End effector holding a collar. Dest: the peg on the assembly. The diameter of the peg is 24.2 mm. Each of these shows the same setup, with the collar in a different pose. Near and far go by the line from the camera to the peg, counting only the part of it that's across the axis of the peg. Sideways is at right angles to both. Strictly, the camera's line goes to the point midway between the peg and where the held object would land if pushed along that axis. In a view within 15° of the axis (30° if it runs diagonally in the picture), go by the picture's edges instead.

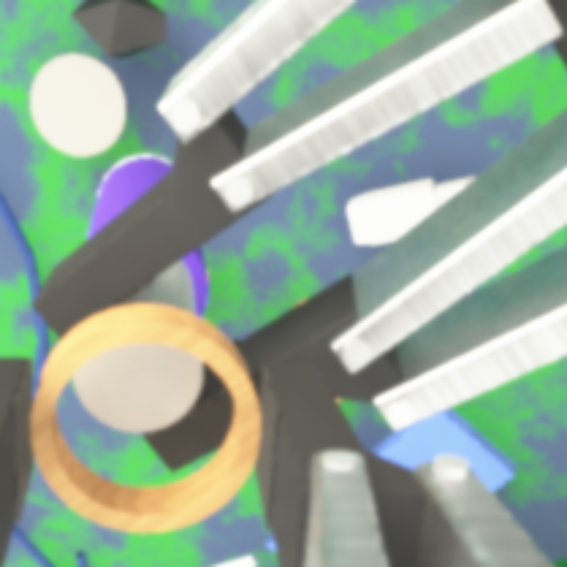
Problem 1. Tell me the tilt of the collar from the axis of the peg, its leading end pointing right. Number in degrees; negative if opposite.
-1
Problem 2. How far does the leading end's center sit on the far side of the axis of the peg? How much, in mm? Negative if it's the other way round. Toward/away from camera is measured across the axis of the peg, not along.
+5.6
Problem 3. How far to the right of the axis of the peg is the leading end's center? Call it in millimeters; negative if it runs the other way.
+1.7
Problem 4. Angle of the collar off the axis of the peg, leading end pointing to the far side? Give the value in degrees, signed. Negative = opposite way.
0
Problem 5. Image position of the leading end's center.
(145, 407)
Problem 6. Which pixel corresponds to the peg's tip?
(137, 373)
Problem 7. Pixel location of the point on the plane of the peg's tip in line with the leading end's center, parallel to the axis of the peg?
(145, 400)

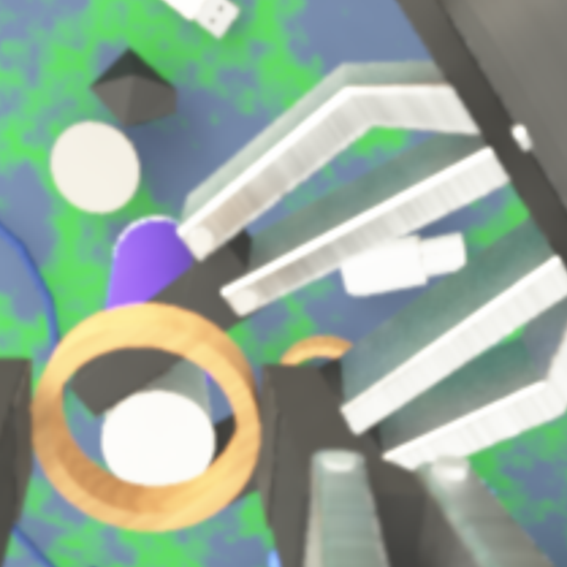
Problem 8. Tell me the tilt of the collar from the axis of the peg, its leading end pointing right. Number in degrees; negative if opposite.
+6
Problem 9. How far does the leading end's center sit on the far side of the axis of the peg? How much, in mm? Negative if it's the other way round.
-21.3
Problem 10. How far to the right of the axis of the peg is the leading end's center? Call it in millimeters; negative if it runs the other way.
-1.6
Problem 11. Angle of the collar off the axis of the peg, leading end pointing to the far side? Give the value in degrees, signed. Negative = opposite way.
-3
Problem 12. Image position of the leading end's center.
(150, 406)
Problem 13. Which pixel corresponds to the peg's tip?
(158, 443)
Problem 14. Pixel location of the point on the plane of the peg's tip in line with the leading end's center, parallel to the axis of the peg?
(151, 352)

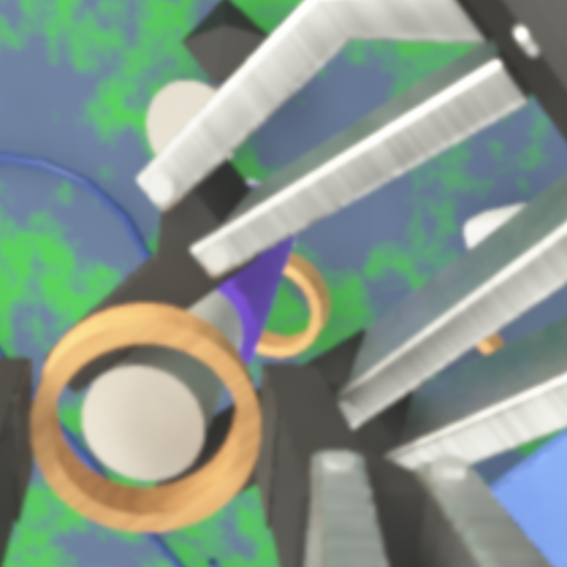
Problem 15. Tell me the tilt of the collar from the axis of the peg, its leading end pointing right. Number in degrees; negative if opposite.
-11
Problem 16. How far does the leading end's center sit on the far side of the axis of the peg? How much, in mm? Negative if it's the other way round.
-6.8
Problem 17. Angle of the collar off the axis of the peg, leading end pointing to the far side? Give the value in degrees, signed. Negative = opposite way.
+7
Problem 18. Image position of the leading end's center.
(146, 407)
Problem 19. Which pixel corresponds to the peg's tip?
(142, 424)
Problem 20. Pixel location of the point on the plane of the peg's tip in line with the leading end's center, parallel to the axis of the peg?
(153, 395)

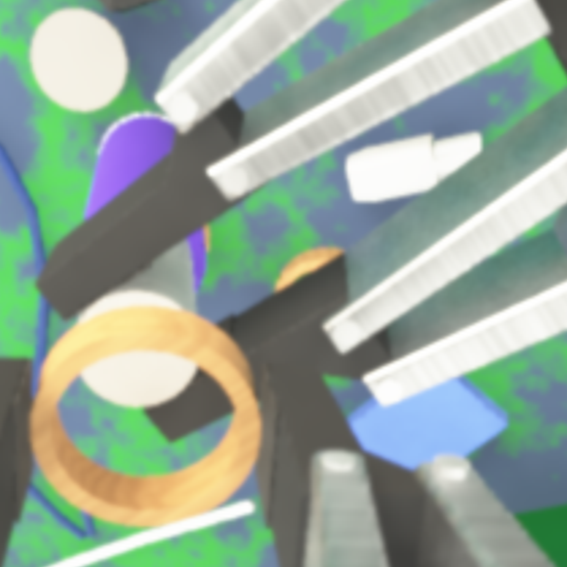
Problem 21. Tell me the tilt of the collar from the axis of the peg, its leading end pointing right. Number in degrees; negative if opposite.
0
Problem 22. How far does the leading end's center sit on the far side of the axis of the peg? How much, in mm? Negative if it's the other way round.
+5.2
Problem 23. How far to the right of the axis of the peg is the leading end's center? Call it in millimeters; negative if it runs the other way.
+2.2
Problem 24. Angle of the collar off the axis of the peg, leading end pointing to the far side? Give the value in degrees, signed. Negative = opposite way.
-4
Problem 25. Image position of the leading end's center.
(146, 403)
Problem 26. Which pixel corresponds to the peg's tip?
(136, 350)
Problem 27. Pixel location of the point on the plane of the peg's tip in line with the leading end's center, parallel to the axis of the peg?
(147, 375)

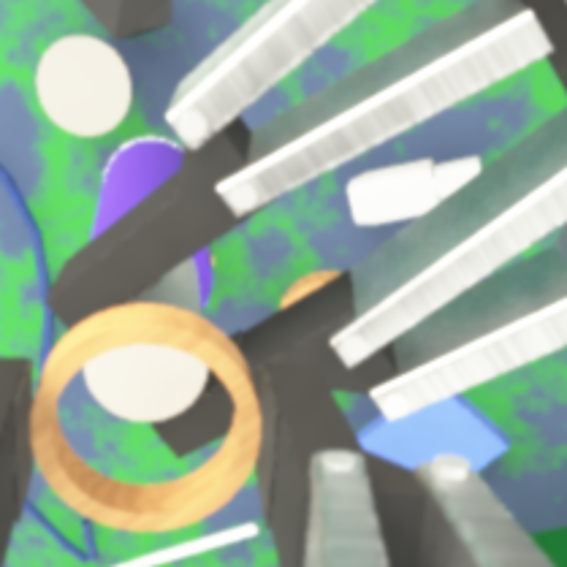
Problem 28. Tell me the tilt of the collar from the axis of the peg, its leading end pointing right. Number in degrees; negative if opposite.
0
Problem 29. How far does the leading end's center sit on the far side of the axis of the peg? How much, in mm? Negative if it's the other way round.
+2.8
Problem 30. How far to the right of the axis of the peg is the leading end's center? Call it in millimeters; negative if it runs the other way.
+0.3
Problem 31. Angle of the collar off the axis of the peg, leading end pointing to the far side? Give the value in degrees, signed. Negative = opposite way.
0
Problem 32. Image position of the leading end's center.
(146, 406)
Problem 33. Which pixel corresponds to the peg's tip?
(145, 365)
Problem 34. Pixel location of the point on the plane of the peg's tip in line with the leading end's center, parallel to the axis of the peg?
(146, 378)

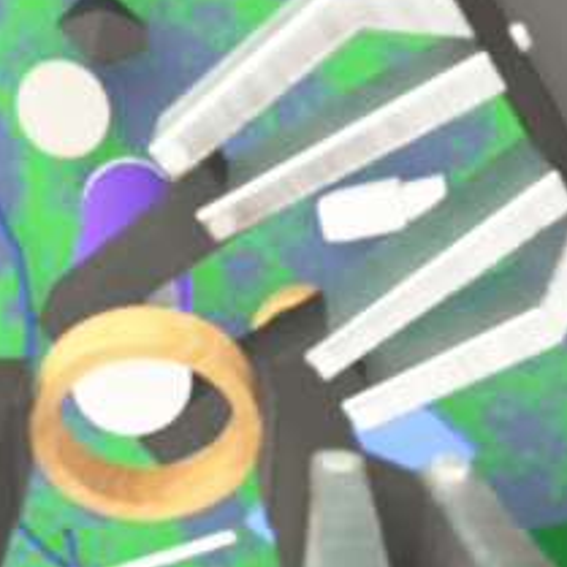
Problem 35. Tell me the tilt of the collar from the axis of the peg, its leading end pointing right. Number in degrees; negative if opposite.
+2
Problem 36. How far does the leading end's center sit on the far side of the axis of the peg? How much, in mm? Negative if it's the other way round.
-5.9
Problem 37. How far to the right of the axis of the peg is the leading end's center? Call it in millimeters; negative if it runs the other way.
+2.7
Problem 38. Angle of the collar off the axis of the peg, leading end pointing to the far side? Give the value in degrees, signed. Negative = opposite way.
-13
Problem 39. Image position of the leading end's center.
(146, 399)
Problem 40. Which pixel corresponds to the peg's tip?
(131, 381)
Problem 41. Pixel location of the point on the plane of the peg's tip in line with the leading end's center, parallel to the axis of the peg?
(144, 355)

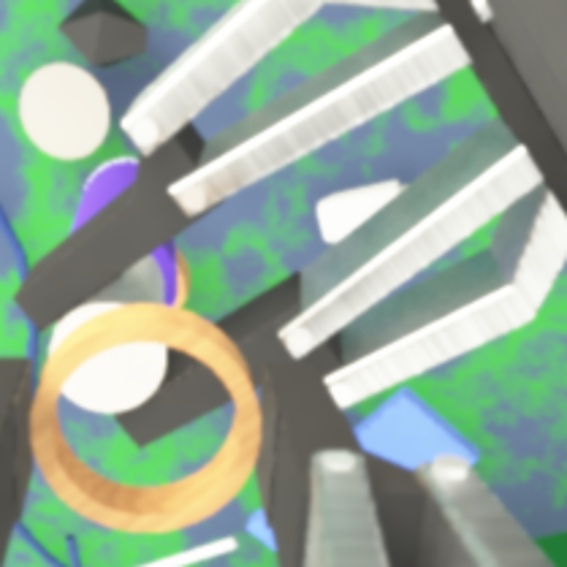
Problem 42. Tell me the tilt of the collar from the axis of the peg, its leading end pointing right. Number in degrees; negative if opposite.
0
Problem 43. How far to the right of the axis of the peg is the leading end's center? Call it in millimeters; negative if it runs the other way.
+8.3
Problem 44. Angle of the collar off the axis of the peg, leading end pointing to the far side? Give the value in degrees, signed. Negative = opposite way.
0
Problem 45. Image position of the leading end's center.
(146, 407)
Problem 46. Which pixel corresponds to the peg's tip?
(107, 358)
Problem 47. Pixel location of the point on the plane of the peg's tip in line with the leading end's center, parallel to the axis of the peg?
(147, 359)

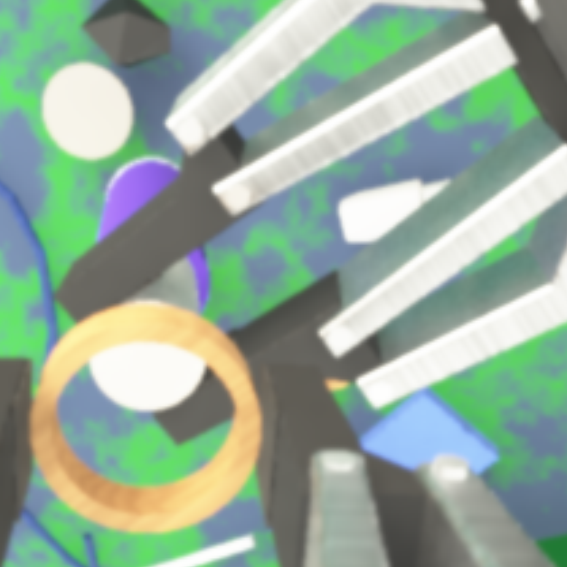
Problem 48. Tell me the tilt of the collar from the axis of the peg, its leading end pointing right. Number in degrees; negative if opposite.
0
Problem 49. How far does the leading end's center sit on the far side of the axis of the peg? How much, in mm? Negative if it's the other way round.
0.0
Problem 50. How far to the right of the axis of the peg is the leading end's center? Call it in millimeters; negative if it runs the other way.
0.0
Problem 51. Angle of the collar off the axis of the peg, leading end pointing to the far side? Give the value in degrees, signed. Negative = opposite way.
0
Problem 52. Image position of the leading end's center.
(146, 407)
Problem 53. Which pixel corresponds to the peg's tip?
(147, 356)
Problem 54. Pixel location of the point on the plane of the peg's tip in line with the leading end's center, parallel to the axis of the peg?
(147, 356)
